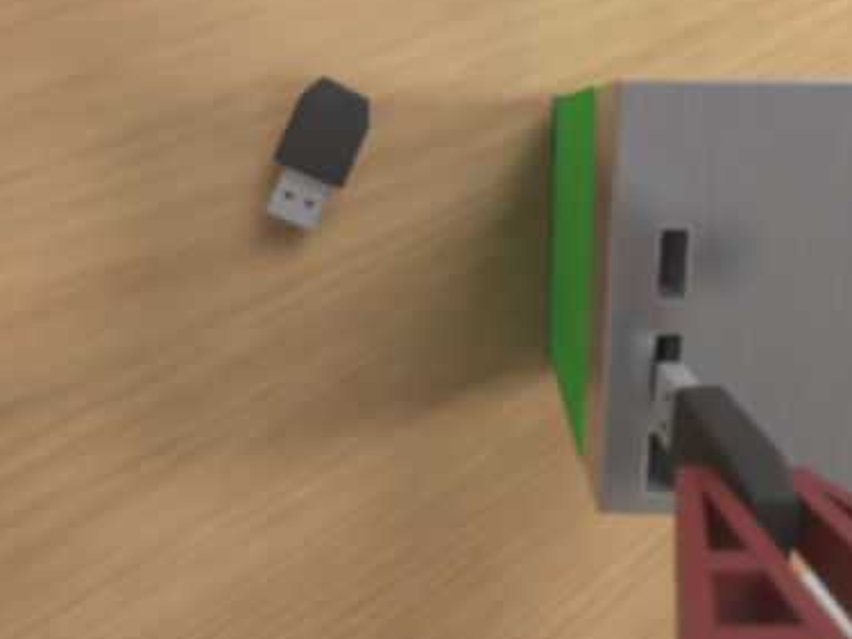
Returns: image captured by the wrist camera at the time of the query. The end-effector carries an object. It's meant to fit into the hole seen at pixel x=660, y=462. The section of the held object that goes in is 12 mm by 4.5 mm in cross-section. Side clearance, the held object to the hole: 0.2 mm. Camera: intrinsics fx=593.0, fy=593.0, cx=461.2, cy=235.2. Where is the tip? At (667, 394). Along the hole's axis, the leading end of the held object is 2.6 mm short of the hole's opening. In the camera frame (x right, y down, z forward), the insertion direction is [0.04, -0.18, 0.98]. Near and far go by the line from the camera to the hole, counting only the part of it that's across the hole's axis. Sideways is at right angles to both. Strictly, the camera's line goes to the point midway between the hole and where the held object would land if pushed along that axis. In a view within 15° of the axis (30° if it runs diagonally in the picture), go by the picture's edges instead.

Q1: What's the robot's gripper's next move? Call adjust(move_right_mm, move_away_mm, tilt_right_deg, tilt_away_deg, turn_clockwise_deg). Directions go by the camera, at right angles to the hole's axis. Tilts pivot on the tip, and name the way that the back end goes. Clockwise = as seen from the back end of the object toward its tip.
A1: adjust(-7.3, 12.7, 0, -5, 0)
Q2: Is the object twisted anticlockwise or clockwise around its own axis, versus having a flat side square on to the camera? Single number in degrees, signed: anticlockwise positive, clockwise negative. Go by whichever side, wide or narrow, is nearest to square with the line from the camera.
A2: -35
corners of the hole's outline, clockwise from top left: (648, 431), (675, 431), (671, 493), (644, 492)
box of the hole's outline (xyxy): [644, 431, 675, 493]
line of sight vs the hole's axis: 34 deg
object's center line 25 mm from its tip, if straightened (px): (723, 476)
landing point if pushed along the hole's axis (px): (662, 388)
